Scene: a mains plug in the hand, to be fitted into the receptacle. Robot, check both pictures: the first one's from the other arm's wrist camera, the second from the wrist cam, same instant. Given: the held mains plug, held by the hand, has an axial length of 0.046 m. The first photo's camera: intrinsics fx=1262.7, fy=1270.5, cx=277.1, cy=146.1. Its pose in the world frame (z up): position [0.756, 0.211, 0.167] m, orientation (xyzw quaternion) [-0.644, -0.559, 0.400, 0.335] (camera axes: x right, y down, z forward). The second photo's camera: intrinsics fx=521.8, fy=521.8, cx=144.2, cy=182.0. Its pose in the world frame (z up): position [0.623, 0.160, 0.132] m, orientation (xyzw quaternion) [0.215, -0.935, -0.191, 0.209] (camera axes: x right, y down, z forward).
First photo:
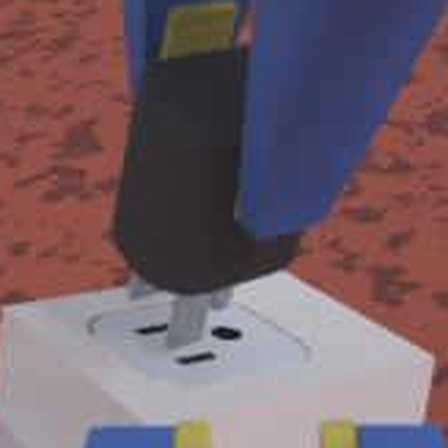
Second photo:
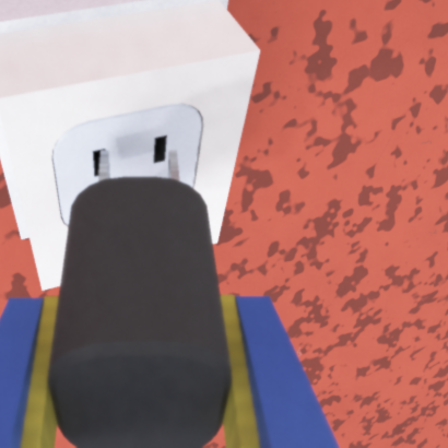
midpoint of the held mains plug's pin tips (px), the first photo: (188, 311)
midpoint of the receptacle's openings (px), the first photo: (199, 338)
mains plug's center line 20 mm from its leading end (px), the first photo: (209, 221)
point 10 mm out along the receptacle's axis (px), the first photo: (205, 285)
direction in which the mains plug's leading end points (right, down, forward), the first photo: [-0.21, 0.81, 0.55]
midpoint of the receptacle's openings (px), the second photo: (130, 173)
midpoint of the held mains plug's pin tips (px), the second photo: (139, 182)
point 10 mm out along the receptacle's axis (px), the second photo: (145, 209)
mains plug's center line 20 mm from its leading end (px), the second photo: (139, 260)
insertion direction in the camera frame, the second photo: [-0.32, -0.71, 0.62]
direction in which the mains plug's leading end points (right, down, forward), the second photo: [-0.01, -0.66, 0.75]
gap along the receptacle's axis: 5.6 mm
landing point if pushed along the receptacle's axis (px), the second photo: (130, 163)
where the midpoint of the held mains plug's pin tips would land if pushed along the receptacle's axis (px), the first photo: (184, 341)

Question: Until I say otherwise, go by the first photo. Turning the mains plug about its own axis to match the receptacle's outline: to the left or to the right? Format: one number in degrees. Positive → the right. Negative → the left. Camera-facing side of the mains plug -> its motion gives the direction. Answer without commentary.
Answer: 0

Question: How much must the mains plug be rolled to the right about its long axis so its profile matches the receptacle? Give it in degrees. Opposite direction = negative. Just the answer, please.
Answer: 0

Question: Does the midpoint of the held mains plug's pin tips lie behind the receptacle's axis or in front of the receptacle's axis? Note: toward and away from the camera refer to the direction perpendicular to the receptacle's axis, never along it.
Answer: in front

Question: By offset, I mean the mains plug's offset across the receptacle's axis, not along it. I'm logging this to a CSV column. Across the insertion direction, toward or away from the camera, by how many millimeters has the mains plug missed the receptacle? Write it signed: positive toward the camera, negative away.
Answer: 1.9

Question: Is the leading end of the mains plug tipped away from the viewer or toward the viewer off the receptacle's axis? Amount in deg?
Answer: away, 19°

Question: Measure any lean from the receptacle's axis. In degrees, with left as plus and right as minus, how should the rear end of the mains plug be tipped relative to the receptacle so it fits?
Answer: +5°

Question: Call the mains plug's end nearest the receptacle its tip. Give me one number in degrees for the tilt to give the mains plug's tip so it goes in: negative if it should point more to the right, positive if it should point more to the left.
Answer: -5°
